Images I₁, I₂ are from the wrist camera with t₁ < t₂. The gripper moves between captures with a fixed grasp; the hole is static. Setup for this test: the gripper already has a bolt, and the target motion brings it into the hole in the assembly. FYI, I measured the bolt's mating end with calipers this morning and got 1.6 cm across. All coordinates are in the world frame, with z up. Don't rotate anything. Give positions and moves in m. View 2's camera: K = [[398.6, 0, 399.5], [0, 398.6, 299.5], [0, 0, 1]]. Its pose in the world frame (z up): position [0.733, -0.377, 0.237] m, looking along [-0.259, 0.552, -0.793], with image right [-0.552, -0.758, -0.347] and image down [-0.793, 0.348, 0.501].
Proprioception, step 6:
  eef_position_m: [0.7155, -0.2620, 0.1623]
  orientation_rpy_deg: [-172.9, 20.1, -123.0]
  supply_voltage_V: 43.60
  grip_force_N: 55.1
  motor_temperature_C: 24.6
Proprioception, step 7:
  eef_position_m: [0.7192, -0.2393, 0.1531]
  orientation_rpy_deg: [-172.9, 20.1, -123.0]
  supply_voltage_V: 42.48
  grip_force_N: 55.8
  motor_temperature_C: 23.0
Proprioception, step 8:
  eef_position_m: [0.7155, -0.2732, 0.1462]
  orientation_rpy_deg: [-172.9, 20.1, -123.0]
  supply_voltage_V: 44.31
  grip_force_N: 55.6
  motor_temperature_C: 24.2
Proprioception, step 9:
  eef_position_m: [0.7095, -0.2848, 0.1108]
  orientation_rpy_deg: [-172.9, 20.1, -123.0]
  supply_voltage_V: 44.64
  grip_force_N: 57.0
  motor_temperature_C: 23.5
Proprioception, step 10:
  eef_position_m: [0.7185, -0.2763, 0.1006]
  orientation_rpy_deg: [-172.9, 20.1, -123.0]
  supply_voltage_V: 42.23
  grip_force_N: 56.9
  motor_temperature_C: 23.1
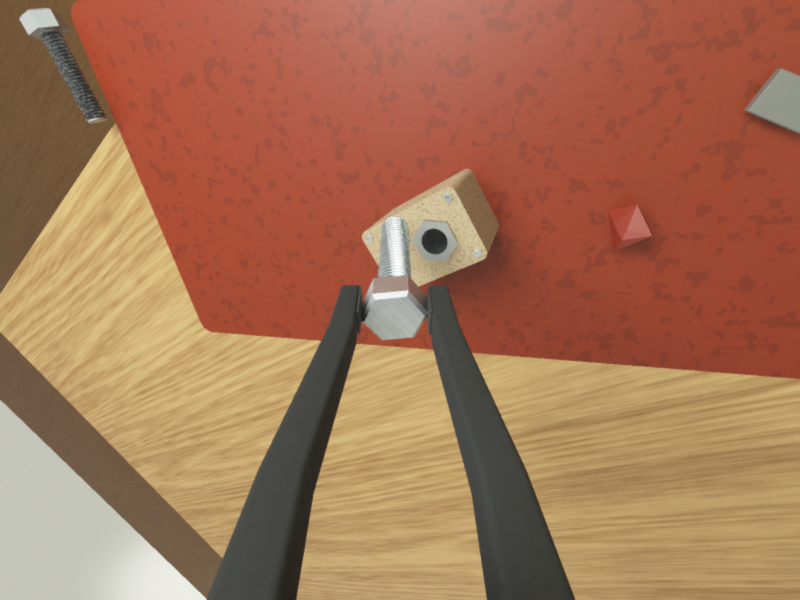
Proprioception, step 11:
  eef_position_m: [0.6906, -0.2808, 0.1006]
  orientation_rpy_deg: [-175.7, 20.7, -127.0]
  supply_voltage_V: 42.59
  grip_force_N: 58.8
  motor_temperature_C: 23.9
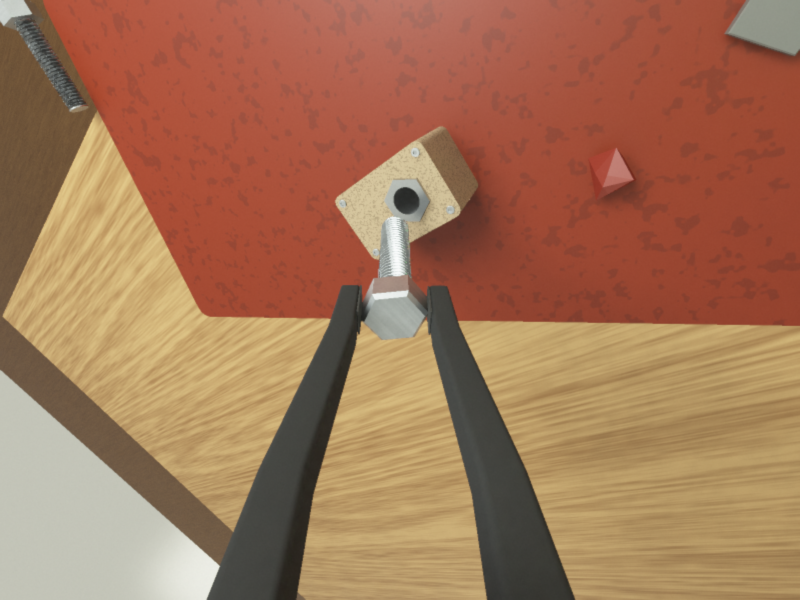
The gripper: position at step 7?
[0.7192, -0.2393, 0.1531]

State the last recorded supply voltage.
42.59 V

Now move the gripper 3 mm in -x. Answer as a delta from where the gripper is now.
[-0.0030, 0.0000, 0.0000]
